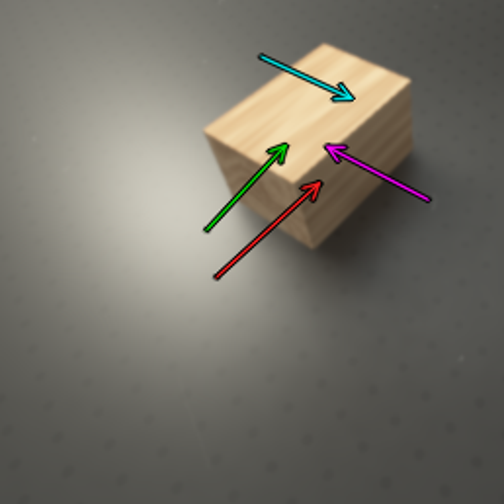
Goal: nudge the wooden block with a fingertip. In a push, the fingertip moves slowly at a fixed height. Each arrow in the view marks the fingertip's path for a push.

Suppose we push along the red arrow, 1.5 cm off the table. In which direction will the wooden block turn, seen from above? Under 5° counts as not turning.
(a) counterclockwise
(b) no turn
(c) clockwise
a
